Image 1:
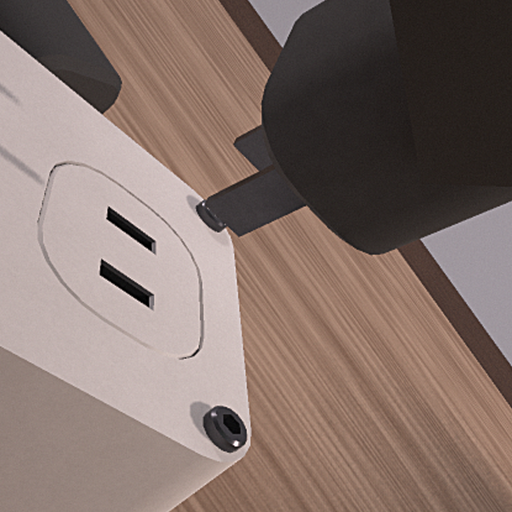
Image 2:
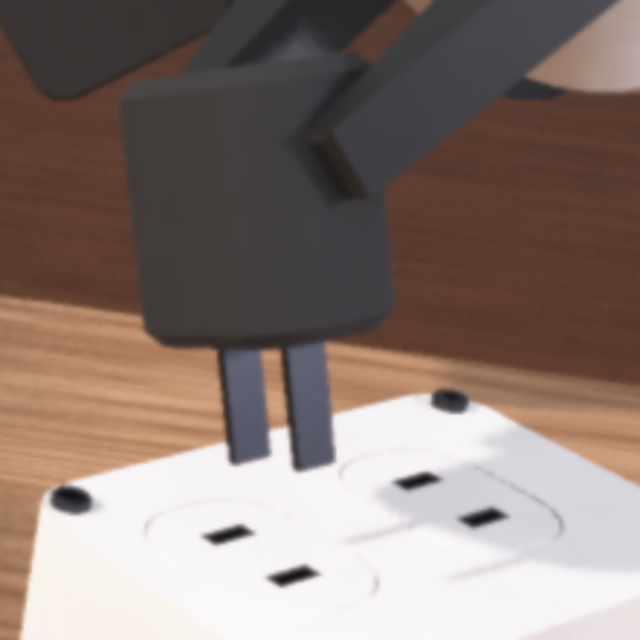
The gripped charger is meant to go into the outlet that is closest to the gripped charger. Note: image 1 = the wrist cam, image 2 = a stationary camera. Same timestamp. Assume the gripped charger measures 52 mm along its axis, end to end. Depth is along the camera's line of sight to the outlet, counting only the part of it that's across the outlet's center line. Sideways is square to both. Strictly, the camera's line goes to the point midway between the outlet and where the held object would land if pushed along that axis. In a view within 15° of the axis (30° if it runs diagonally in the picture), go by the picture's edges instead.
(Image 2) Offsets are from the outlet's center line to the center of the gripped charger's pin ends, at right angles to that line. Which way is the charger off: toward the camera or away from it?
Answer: Toward the camera, 4 mm.

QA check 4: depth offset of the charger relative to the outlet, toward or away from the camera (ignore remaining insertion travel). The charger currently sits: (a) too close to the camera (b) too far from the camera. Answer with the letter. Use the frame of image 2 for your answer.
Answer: a

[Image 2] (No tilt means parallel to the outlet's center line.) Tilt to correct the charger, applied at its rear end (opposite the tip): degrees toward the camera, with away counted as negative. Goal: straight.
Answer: 14°

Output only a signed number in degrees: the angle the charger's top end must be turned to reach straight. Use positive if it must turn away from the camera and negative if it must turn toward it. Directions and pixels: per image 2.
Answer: -14

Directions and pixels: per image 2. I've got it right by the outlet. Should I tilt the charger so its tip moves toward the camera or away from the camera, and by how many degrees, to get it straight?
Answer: Tip away from the camera, 14°

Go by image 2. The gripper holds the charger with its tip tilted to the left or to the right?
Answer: The tip is tilted to the right.
